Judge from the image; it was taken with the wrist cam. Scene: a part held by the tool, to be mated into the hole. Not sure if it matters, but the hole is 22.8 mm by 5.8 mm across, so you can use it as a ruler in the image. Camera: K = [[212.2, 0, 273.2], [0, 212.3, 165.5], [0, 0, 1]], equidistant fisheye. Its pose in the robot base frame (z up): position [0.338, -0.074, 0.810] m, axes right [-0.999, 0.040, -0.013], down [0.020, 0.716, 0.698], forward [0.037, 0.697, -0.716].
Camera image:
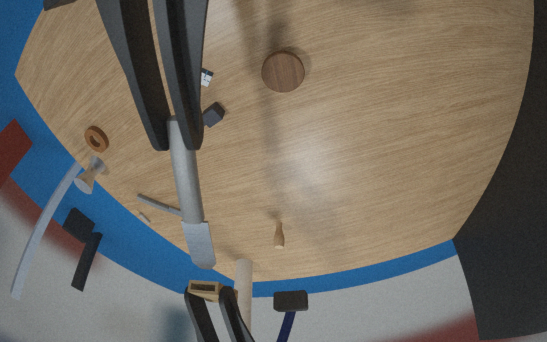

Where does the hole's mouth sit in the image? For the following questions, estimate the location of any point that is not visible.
(202, 287)
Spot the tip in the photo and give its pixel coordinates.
(206, 268)
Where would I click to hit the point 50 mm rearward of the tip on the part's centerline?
(194, 219)
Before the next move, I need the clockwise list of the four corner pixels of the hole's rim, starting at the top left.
(191, 282), (215, 284), (214, 291), (190, 289)
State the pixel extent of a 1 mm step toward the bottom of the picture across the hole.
1.2
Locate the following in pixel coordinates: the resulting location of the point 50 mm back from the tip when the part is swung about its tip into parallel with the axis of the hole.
(168, 242)
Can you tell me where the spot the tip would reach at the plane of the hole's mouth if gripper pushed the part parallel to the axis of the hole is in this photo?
(208, 270)
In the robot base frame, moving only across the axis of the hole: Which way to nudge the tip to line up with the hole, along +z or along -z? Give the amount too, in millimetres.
+z, 15 mm
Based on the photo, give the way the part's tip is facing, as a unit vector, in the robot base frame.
[0.05, 0.93, 0.38]
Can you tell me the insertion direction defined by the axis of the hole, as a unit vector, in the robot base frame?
[-0.20, 0.98, -0.02]
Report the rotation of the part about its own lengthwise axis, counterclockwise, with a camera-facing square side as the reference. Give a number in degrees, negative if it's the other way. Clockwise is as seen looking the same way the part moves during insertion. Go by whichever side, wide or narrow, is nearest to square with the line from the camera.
-23
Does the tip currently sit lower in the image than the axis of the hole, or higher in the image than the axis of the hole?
Higher
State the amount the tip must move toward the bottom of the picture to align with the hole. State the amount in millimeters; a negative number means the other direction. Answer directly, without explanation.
15
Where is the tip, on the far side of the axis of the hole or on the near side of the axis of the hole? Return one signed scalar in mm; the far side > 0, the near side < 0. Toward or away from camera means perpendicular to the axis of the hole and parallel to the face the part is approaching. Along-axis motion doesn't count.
3
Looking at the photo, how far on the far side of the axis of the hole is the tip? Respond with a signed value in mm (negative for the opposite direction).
3
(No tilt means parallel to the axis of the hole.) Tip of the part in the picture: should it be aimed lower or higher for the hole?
higher
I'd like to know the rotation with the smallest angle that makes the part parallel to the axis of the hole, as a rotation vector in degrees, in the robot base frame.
[-23, -4, 14]
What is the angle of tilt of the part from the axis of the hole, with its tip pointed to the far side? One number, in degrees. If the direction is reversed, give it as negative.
4
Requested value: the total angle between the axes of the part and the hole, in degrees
27°
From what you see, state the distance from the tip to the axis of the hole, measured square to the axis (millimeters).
15 mm
